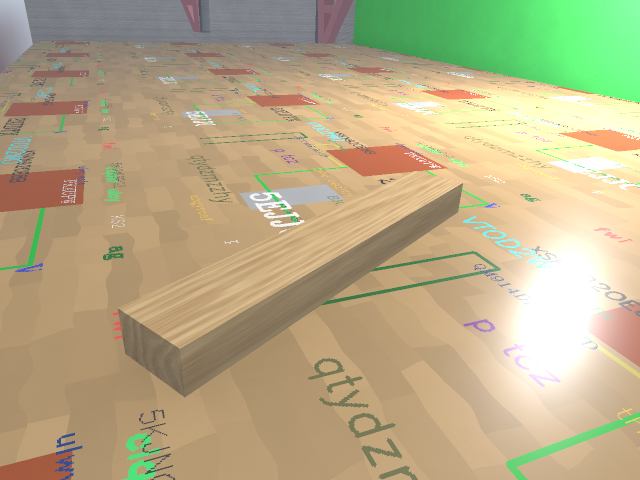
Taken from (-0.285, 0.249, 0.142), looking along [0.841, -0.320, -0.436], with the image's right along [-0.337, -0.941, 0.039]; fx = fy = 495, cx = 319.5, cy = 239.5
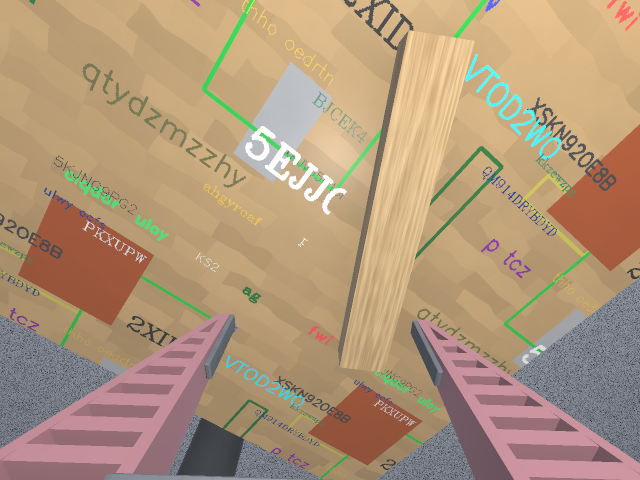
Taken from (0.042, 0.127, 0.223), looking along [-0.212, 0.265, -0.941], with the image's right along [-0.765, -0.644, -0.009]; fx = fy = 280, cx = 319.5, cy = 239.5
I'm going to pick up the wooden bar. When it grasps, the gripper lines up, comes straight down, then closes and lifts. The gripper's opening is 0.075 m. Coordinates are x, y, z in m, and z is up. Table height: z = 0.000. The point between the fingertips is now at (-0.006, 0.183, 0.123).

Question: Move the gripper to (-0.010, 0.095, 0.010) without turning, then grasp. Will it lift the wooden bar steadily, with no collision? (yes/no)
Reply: yes

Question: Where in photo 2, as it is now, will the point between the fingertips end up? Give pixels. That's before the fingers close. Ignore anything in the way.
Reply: (406, 152)
